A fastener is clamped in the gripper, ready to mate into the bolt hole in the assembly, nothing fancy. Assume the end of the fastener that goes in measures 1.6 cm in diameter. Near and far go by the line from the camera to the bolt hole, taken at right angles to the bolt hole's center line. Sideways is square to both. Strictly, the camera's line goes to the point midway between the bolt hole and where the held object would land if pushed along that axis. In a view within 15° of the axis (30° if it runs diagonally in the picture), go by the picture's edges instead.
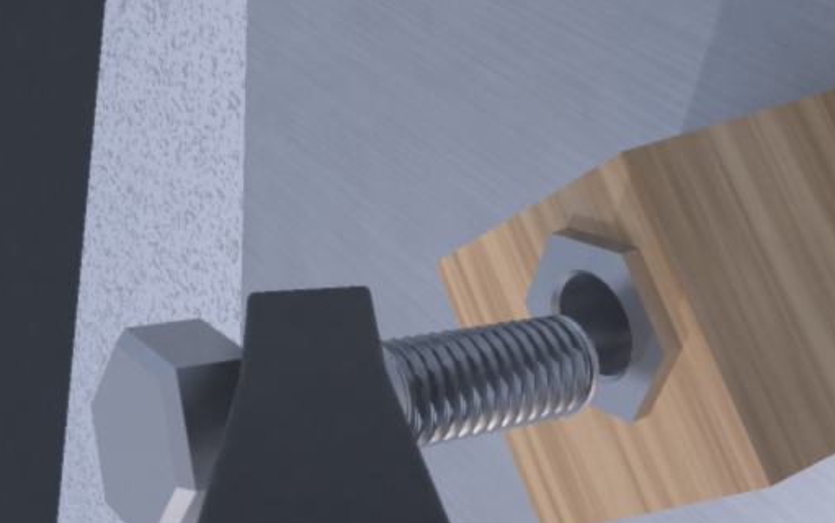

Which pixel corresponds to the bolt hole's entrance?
[590, 326]
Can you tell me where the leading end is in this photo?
[565, 364]
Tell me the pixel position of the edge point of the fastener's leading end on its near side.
[596, 353]
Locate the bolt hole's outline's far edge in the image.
[560, 338]
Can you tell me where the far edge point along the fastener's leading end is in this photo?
[536, 374]
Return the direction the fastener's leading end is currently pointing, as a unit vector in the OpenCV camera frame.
[0.82, -0.03, 0.56]
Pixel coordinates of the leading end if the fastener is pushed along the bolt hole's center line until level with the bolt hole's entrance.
[598, 351]
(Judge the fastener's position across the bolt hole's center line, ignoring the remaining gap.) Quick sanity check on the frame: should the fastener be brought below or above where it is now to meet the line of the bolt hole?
Above
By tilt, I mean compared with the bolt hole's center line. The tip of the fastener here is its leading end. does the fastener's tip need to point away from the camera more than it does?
no
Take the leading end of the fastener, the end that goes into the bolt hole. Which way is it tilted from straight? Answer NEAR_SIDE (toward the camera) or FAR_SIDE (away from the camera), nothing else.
FAR_SIDE
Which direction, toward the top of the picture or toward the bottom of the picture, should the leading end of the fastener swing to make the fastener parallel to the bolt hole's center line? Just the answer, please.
Up
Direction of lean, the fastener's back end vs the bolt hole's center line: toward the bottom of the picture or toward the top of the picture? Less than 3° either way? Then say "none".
Up
